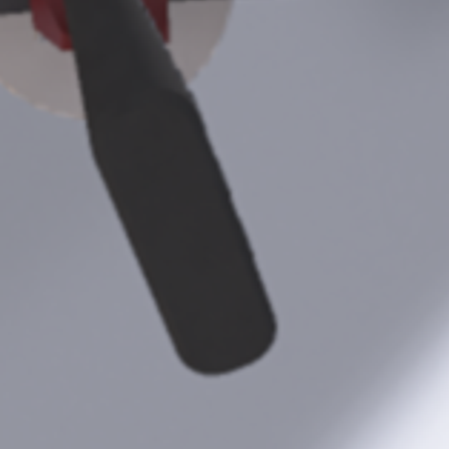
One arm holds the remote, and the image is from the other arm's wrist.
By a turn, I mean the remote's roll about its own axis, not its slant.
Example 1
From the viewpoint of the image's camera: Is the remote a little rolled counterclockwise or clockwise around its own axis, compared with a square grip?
Counterclockwise
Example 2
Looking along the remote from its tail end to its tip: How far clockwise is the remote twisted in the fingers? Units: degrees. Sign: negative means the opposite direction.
18
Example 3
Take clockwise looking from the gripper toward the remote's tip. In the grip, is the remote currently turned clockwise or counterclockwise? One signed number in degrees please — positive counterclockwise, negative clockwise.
-18
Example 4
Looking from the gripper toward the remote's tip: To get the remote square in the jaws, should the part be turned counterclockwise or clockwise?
Counterclockwise
